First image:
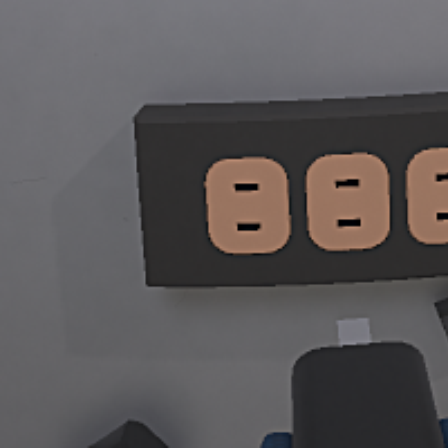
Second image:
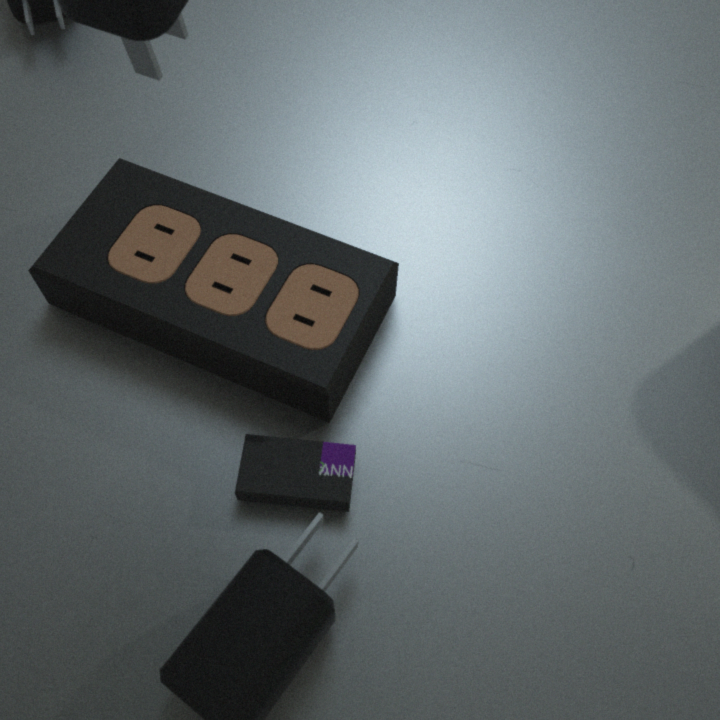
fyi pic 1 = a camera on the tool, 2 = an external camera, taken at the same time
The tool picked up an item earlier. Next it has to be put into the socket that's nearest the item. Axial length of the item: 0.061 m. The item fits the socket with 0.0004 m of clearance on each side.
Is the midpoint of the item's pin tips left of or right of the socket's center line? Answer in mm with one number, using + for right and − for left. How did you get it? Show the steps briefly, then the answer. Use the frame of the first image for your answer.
Tip at (354, 345), socket at (348, 203)
Gap along the axis ≈ 90.2 mm
Pushed straight in, it lands at (340, 216)
Its miss has a component of 9.1 px left
Scale that way ≈ 3.36 px/mm
Offset = 9.1 / 3.36 = 2.7 mm
=> -2.7
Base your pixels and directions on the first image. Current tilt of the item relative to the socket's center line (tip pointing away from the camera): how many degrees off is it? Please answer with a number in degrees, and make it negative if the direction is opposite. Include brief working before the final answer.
Tip at (354, 345)
30 mm back along its center line: (364, 430)
If it were straight, that would be at (361, 413)
The difference has a component of 17.9 px away from the camera
At about 4.44 px/mm, that's 17.9 / 4.44 = 4.0 mm
Its rear end leans asin(4.0 / 30) = 8° that way, so its tip points toward the camera
=> -8
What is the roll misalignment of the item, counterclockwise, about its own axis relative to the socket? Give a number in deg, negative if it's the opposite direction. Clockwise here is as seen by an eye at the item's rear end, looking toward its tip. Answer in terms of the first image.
2
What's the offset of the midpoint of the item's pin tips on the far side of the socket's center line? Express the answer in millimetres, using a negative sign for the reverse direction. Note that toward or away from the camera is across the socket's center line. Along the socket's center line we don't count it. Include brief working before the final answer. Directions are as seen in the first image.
The first image: tip at (354, 345), socket at (348, 203)
The second image: tip at (162, 54), socket at (231, 273)
Let g be the gap along the axis, d the offset away from the first image's camera, and s the offset to the right in the first image
s ≈ -2.7 mm
In the first image it looks 31.0 mm out along the axis: 0.3 g + 0.95 d + 0.01 s = 31.0
In the second image it looks 51.8 mm out along the axis: 0.59 g - 0.66 d - 0.46 s = 51.8
Solving: g = 90.3 mm, d = 4.1 mm
=> 4.1
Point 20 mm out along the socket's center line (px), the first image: (351, 224)
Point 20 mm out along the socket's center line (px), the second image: (223, 235)
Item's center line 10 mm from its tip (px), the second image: (150, 21)
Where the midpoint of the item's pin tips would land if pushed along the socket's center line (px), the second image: (219, 280)
